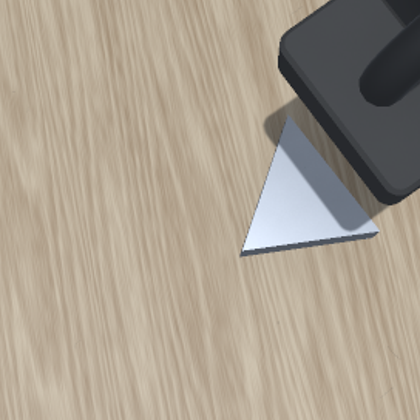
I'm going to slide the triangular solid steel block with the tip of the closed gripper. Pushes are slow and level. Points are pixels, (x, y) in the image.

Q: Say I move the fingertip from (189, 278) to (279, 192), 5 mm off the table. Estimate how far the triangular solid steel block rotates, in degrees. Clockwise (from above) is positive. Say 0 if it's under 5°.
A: 0
